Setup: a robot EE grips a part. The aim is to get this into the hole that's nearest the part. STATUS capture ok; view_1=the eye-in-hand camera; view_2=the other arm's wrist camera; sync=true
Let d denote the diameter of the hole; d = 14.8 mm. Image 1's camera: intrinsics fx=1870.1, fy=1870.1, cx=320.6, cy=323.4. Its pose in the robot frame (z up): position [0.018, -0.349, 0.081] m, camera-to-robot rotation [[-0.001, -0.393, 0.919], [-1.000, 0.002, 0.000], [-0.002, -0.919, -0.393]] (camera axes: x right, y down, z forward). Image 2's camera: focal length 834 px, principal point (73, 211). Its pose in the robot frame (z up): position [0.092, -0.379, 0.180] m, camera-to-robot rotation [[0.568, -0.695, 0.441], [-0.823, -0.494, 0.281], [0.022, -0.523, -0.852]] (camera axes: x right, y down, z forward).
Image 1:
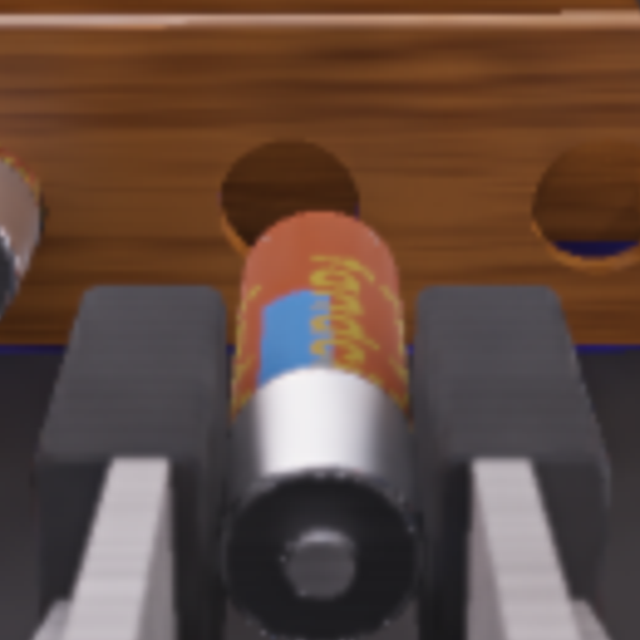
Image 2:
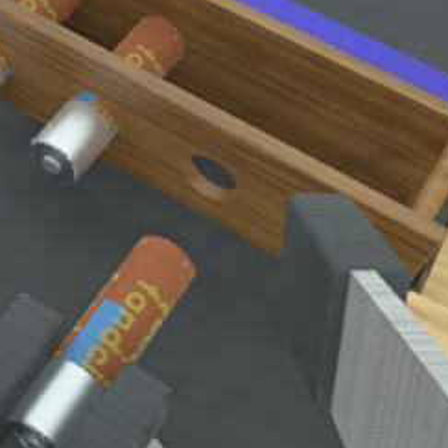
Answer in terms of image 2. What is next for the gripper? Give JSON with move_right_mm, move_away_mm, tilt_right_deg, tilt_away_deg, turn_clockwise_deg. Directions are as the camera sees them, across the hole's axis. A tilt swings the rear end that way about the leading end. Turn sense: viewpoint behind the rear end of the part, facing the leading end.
{"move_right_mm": -2.9, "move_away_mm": 2.0, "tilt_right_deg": 0, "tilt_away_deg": 0, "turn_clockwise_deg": 0}
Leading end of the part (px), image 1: (320, 283)
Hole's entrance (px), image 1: (289, 207)
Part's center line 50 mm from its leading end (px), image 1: (320, 559)
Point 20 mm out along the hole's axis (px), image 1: (286, 278)
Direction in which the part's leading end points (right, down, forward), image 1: [0.00, -0.39, 0.92]
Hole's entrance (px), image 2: (209, 178)
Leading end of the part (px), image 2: (167, 257)
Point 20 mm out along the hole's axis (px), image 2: (165, 238)
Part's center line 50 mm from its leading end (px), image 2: (35, 440)
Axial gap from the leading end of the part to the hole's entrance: 24.7 mm
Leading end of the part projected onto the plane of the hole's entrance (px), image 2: (222, 181)
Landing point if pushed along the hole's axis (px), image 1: (320, 194)

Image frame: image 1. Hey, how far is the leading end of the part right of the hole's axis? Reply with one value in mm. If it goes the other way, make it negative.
3.2

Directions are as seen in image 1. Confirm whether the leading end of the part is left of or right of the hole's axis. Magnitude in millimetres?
Right, 3.2 mm
